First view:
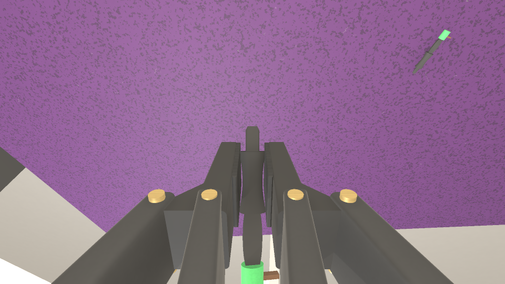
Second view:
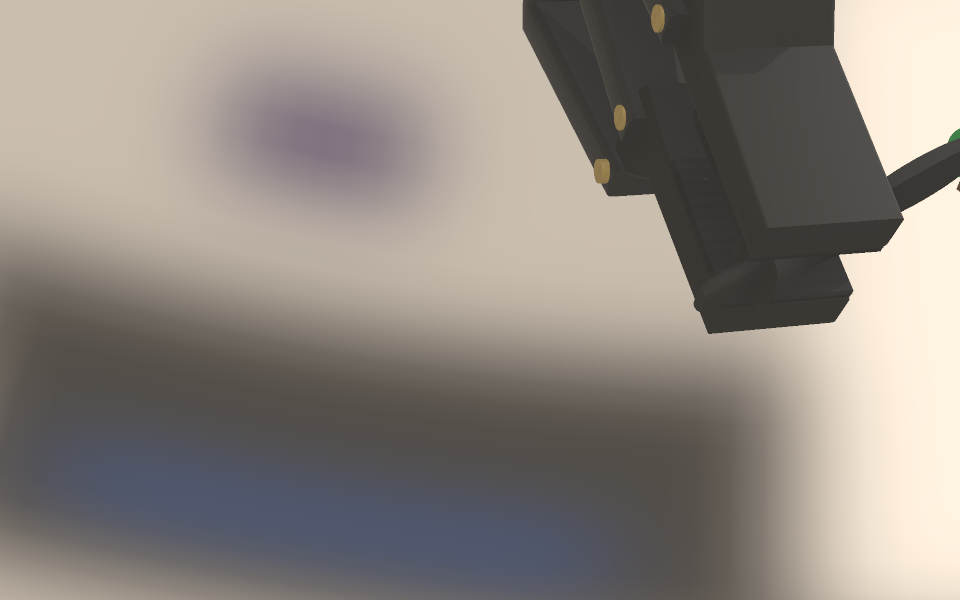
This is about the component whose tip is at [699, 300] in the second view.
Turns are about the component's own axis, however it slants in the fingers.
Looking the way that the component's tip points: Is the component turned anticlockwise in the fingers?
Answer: No
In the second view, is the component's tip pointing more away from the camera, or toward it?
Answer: Toward
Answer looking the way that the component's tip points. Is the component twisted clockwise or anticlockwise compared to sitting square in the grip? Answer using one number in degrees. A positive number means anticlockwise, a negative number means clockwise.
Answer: -10
